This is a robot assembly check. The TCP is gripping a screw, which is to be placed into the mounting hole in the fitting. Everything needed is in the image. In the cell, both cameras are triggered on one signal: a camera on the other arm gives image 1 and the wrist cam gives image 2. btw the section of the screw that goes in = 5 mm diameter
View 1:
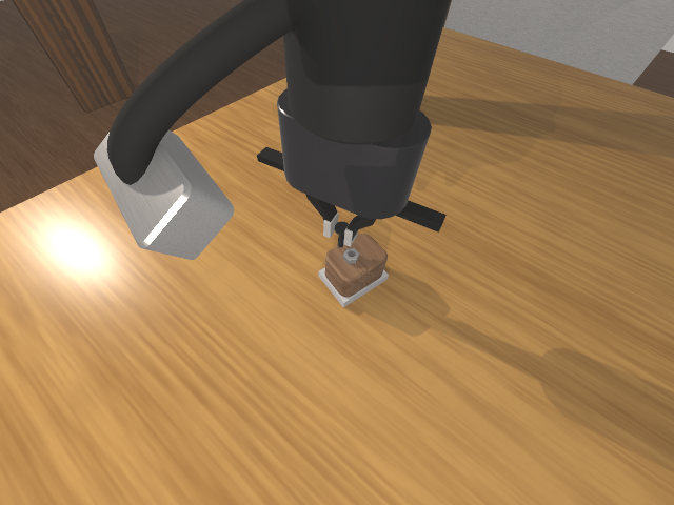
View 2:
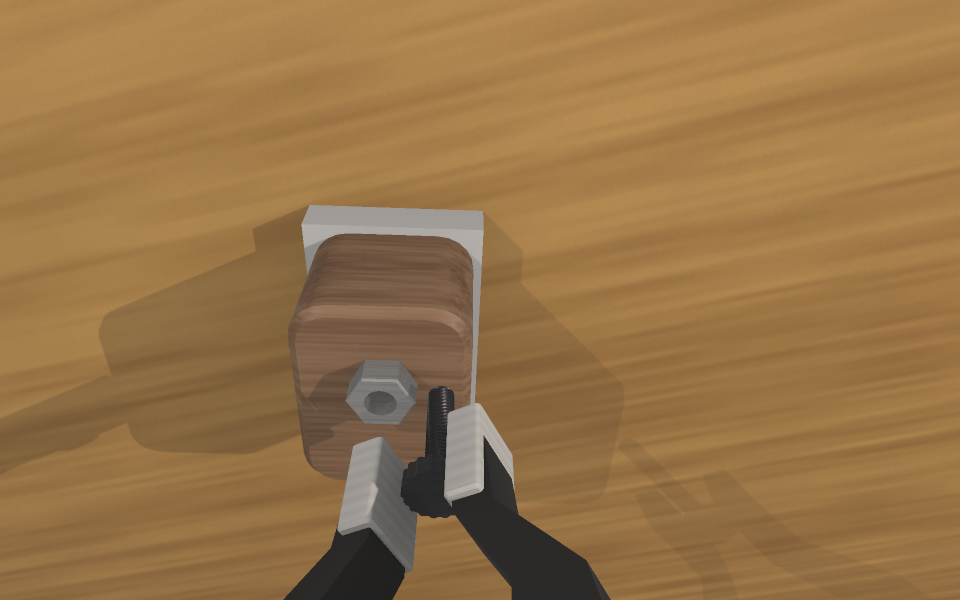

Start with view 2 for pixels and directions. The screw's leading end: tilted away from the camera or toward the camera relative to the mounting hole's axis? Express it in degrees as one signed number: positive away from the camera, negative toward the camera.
-1
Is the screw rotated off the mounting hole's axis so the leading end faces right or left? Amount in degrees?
1 degree left
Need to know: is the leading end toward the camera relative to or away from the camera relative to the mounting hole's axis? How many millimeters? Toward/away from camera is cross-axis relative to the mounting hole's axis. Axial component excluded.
4 mm toward
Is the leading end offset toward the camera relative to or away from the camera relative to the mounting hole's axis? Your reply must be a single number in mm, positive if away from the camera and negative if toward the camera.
-4
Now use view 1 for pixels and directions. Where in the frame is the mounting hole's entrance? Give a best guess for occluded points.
(351, 253)
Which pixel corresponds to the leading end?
(340, 245)
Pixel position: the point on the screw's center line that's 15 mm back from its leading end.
(341, 233)
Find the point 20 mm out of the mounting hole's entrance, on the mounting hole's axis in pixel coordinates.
(353, 238)
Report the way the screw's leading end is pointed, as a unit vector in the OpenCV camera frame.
[-0.06, 0.61, 0.79]
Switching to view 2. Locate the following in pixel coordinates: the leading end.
(441, 395)
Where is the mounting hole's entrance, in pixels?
(380, 403)
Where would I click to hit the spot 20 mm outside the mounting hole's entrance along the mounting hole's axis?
(366, 486)
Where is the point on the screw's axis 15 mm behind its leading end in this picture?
(439, 456)
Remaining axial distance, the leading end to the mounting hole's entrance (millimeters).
0 mm
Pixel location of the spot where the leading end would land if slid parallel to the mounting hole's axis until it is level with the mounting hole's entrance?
(441, 394)
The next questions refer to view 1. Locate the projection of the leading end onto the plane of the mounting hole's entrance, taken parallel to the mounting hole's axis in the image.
(340, 245)
